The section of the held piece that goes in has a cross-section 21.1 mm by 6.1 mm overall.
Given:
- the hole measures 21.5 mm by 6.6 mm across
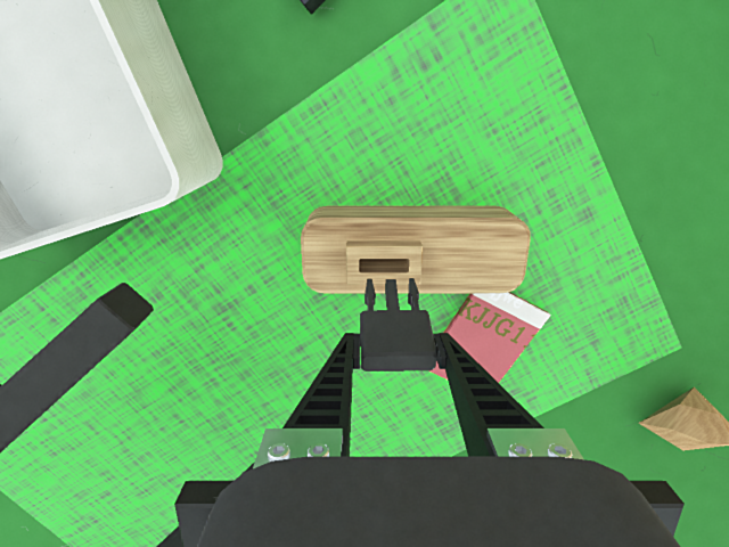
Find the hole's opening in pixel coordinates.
(384, 265)
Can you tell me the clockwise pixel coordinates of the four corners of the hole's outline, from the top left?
(358, 258), (409, 258), (408, 272), (358, 272)
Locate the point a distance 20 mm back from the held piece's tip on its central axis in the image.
(393, 317)
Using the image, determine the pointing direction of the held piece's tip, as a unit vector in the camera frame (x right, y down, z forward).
[-0.02, -0.59, 0.81]
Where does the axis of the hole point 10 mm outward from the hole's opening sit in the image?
(385, 274)
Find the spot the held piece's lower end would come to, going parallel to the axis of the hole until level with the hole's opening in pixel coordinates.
(388, 273)
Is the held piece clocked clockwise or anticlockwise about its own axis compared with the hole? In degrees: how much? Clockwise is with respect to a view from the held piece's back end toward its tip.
0 degrees
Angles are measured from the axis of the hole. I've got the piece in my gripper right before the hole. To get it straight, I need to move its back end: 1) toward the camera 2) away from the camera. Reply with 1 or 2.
1
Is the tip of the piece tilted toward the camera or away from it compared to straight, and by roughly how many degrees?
Toward the camera, 15°
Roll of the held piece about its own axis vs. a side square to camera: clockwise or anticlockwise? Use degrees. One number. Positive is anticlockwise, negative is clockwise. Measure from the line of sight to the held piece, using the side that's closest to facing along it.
-7
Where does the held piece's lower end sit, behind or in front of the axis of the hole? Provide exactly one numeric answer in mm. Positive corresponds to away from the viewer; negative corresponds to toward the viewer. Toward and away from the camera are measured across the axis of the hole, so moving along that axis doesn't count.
3.8
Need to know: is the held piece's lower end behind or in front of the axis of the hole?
behind
